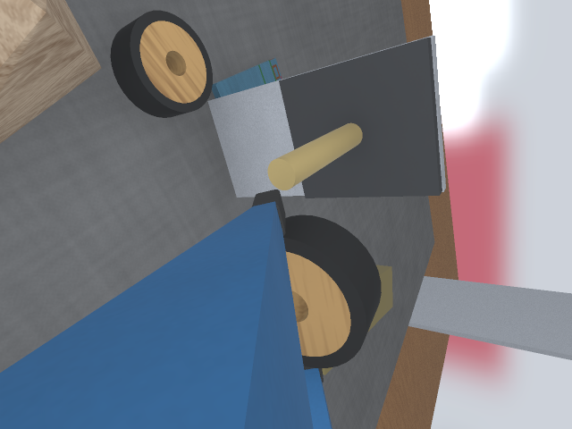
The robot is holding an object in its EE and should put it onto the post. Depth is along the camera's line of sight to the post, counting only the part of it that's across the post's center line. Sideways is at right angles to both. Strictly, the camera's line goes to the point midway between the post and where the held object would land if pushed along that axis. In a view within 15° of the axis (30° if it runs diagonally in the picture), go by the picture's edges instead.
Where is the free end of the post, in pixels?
(281,174)
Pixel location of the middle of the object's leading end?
(315,275)
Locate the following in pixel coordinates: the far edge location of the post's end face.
(272,184)
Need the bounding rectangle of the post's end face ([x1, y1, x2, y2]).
[267, 158, 295, 190]
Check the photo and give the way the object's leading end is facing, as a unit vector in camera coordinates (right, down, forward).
[0.47, -0.36, 0.81]
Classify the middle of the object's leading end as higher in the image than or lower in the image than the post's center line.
Lower
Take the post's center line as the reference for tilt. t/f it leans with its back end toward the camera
true
